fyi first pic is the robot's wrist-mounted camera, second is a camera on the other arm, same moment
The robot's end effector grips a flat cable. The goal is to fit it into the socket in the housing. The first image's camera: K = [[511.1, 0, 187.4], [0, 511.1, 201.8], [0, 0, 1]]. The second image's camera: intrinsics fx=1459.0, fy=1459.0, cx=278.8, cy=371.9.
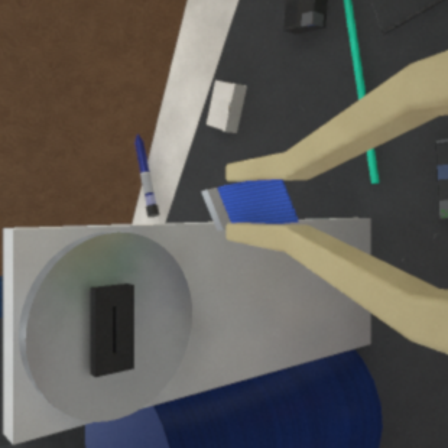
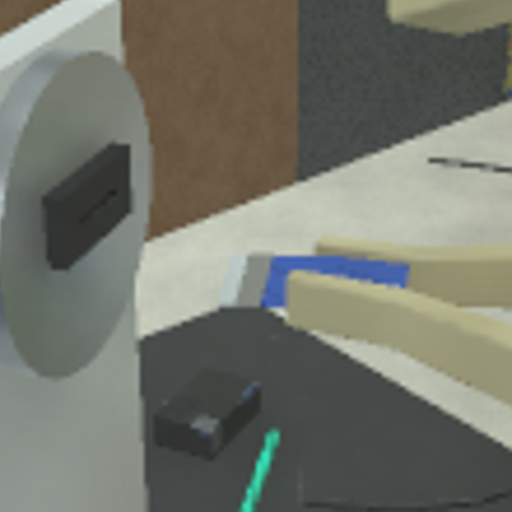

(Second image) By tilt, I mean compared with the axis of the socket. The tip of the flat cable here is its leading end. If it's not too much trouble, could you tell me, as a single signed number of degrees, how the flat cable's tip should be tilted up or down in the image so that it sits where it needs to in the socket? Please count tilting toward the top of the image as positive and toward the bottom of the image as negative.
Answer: +8°

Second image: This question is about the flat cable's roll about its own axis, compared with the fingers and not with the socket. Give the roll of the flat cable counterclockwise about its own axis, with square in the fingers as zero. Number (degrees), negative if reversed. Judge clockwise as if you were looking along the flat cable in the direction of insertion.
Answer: 23

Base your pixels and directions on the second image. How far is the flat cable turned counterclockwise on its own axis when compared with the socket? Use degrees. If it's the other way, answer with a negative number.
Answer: 22

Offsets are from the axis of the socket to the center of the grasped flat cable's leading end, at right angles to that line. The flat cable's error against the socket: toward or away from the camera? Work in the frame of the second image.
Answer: Away

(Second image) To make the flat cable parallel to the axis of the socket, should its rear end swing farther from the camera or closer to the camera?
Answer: Closer

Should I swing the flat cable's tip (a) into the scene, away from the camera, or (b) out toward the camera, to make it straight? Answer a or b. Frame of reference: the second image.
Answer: a
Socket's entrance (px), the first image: (115, 330)
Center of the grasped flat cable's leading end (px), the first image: (210, 210)
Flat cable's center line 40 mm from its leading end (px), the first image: (284, 198)
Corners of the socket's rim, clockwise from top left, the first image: (113, 306), (117, 306), (117, 353), (113, 353)
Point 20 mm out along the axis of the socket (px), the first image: (146, 342)
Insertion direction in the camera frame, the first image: [-0.60, 0.00, 0.80]
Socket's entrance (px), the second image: (98, 206)
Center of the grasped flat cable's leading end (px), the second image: (225, 279)
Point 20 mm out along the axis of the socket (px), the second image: (191, 221)
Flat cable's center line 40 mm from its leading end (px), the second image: (396, 285)
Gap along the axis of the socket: 10 mm
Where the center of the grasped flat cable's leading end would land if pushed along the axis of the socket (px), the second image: (185, 272)
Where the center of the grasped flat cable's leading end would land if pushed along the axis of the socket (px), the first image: (193, 210)

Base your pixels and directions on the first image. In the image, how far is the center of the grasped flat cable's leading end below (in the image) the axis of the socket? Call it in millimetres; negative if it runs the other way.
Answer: -47

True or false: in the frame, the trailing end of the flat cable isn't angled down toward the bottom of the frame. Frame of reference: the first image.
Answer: True

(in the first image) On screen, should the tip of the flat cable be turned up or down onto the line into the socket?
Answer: up

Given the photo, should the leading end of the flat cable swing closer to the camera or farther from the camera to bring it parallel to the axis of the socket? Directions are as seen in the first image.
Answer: Closer

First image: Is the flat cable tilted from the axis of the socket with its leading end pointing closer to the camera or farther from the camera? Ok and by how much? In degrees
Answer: Farther, 7°
